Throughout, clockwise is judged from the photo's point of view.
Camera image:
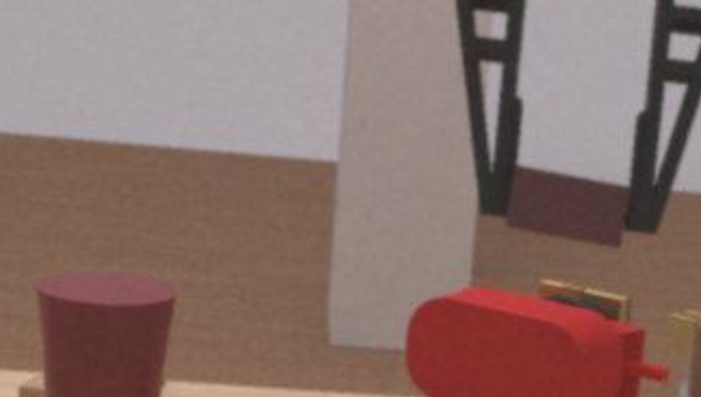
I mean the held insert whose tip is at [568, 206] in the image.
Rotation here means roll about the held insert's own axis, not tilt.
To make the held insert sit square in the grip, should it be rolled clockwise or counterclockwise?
Counterclockwise
